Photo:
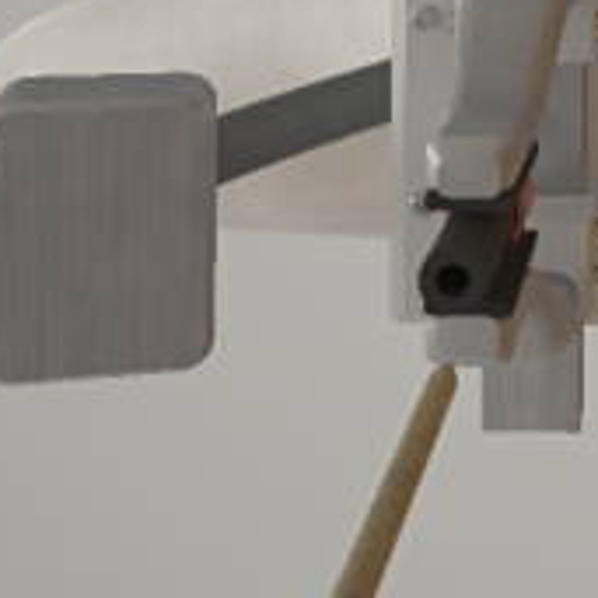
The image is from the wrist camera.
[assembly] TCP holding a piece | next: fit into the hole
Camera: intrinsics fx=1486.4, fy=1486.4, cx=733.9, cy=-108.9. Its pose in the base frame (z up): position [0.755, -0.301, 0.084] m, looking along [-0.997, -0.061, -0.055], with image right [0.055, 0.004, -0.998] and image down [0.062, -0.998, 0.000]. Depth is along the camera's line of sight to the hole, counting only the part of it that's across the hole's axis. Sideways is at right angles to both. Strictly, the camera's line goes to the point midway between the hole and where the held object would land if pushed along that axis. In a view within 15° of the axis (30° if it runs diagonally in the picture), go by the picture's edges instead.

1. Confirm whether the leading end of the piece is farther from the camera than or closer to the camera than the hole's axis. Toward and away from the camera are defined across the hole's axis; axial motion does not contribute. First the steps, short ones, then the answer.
Tip at (450, 364), hole at (452, 281)
Gap along the axis ≈ 28.8 mm
Pushed straight in, it lands at (489, 271)
Its miss has a component of 23.3 px closer to the camera
Scale that way ≈ 8.36 px/mm
Offset = 23.3 / 8.36 = 2.8 mm
=> closer
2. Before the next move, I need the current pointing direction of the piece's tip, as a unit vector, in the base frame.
[-1.00, 0.00, -0.02]
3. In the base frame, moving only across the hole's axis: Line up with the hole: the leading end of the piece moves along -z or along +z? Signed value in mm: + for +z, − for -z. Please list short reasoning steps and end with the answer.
Move right ≈ -3.5 mm, along [0.02, -0.41, -0.91]
Move farther from the camera ≈ 2.8 mm, along [-0.01, -0.91, 0.41]
z: -3.5 × -0.91 + 2.8 × 0.41 = 4.3 mm
=> +4.3
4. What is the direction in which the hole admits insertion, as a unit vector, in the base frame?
[-1.00, 0.00, -0.02]
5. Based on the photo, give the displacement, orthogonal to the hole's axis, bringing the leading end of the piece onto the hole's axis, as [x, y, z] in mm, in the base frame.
[-0.1, -1.1, 4.3]
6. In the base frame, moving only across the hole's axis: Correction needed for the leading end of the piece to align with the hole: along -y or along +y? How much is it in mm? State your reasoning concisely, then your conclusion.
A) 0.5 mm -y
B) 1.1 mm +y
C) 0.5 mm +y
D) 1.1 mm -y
Move right ≈ -3.5 mm, along [0.02, -0.41, -0.91]
Move farther from the camera ≈ 2.8 mm, along [-0.01, -0.91, 0.41]
y: -3.5 × -0.41 + 2.8 × -0.91 = -1.1 mm
=> D
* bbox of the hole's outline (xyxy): [434, 263, 470, 298]
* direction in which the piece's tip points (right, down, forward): [-0.03, -0.06, 1.00]
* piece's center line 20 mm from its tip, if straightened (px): (413, 453)
